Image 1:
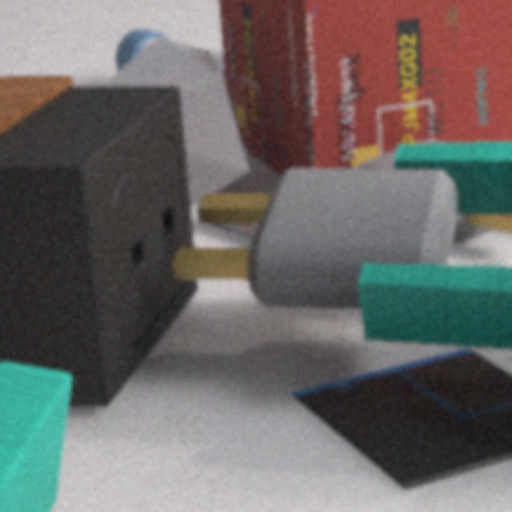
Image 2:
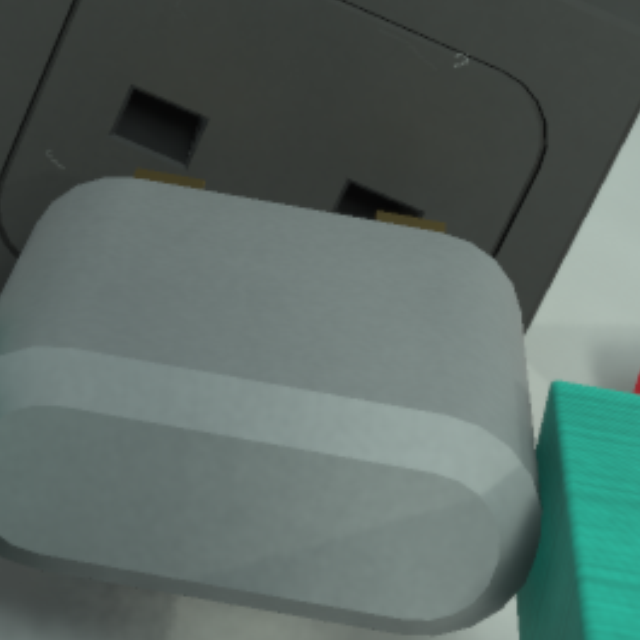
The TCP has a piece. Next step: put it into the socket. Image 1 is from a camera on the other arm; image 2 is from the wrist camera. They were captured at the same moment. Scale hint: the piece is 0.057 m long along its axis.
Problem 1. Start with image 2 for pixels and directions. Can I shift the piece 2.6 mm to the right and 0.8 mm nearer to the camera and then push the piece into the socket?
No. That move goes the wrong way. Twist the piece 14 degrees clockwise, as seen from its tail end. Shift the piece 2.6 mm to the left and 0.8 mm nearer to the camera. Then slide it straight in.
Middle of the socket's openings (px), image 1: x=153, y=237
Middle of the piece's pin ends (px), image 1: x=188, y=234
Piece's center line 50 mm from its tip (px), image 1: x=412, y=238
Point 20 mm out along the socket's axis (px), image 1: x=241, y=239
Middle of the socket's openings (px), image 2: x=266, y=174
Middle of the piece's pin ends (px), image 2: x=287, y=213
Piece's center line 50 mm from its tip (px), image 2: x=243, y=462
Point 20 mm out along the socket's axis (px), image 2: x=250, y=251
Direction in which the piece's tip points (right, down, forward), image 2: [0.06, -0.30, 0.95]
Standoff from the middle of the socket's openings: 7.2 mm
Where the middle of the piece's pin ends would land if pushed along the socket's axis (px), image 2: x=292, y=187
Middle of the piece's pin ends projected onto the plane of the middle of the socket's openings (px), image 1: x=157, y=234

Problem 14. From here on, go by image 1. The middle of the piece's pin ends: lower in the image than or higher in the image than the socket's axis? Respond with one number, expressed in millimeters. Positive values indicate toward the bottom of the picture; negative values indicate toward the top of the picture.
-0.7

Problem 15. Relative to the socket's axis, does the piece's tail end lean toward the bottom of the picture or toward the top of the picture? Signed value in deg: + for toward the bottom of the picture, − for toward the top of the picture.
0
